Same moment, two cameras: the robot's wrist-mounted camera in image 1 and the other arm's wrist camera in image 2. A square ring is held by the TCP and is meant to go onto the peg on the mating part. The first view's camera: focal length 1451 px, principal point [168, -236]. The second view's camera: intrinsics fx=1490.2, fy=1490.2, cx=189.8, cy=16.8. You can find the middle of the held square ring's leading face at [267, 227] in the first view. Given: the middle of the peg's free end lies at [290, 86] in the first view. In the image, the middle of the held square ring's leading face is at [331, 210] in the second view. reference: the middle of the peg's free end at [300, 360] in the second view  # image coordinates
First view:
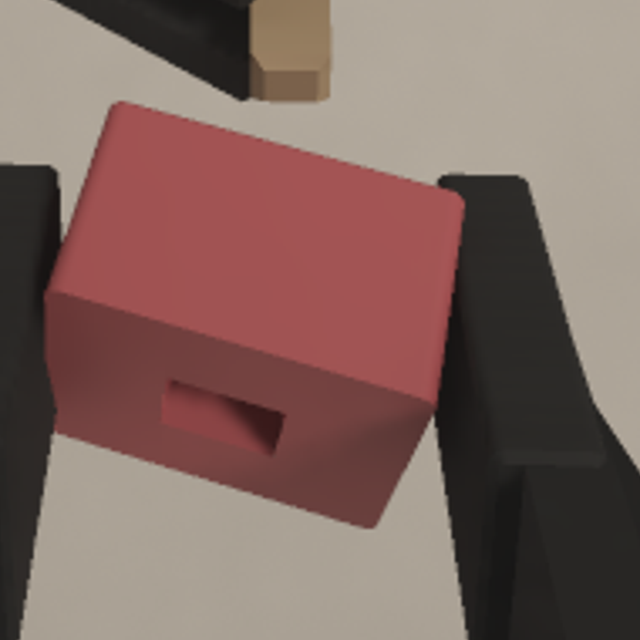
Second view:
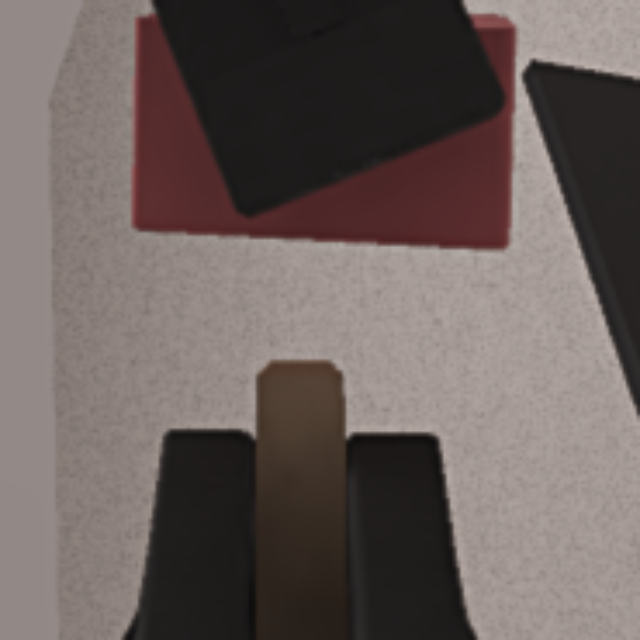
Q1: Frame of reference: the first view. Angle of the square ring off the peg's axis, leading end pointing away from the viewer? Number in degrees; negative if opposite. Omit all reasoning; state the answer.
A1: -1
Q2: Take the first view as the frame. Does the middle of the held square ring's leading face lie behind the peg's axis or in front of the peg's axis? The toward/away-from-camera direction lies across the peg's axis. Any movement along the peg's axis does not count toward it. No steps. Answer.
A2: Behind
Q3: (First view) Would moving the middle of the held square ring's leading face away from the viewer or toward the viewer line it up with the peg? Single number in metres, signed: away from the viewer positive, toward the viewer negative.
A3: -0.0022
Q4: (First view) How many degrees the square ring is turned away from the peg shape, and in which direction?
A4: 6° clockwise
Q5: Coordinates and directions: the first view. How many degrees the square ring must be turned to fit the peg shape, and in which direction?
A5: 6° counterclockwise
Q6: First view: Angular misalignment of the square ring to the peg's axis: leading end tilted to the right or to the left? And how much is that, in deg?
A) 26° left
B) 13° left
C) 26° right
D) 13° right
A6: D
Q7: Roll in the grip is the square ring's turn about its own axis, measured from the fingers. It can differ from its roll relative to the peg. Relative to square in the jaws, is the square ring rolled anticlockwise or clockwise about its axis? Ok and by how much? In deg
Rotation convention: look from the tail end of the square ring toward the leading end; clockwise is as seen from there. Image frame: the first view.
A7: Clockwise, 5°
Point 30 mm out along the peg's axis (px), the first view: [298, 508]
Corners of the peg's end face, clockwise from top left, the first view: [263, 70], [318, 71], [317, 102], [263, 101]
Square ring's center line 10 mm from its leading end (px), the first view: [234, 363]
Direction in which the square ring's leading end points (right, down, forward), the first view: [0.26, -0.69, 0.68]
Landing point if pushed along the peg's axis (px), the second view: [332, 362]
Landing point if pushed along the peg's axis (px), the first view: [266, 103]
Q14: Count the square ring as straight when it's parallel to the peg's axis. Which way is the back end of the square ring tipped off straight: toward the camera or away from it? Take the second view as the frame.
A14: The back end is tipped toward the camera.
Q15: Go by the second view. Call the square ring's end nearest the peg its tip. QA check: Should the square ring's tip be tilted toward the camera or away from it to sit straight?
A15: The tip should be tilted 13° toward the camera.
